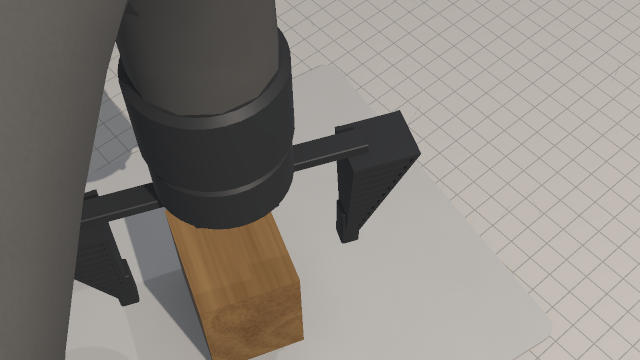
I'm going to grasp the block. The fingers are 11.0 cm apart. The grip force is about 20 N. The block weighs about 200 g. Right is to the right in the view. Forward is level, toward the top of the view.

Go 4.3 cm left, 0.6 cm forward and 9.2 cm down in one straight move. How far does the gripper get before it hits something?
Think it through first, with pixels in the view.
Path of the gripper's tip: (240, 264) to (185, 330)
Height above the table: 10.3 cm to 1.0 cm
After 6.7 cm, a finger hits the block at (293, 289).
Answer: About 6.7 cm
